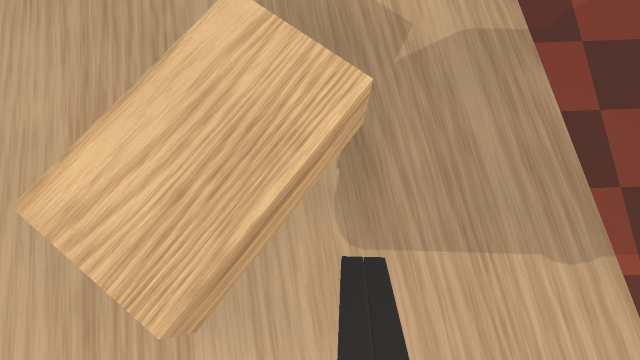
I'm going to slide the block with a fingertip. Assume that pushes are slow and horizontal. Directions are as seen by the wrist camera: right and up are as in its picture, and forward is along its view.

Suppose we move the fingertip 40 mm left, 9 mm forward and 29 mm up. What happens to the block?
It slides along with almost no turn.
